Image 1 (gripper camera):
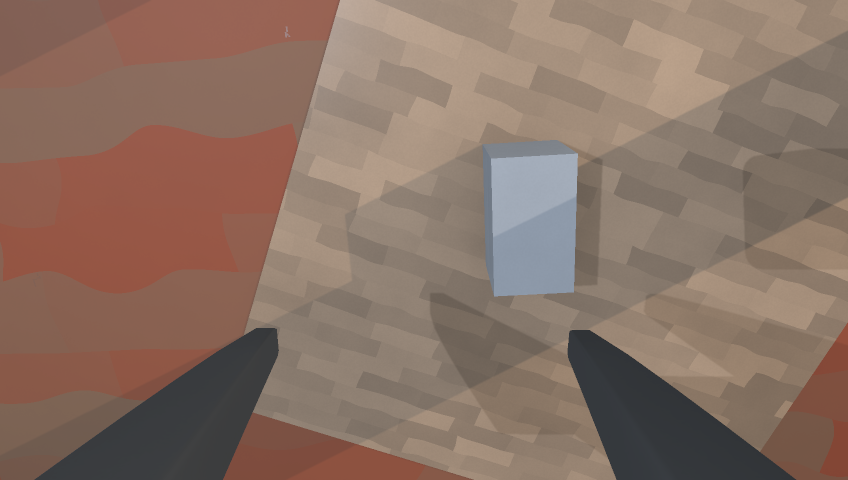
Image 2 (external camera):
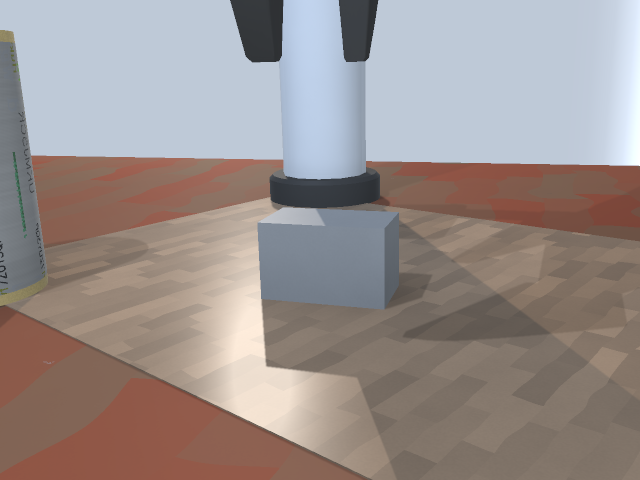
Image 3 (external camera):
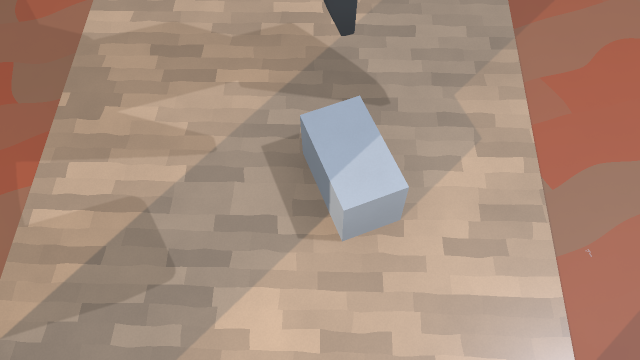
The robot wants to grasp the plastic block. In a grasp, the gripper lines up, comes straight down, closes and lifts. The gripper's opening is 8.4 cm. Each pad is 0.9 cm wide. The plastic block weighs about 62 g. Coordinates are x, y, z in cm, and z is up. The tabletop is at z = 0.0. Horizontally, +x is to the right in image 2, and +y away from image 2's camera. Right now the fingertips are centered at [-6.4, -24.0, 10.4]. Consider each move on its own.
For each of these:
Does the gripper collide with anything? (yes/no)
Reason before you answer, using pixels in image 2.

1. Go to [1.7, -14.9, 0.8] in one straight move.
Path of the gripper's tip: [318, 61] to [475, 245]
Height above the table: 10.4 cm to 0.8 cm
Nothing is in the way.
Answer: no

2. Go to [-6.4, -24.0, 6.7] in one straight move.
Path of the gripper's tip: [318, 61] to [320, 164]
Height above the table: 10.4 cm to 6.7 cm
Nothing is in the way.
Answer: no
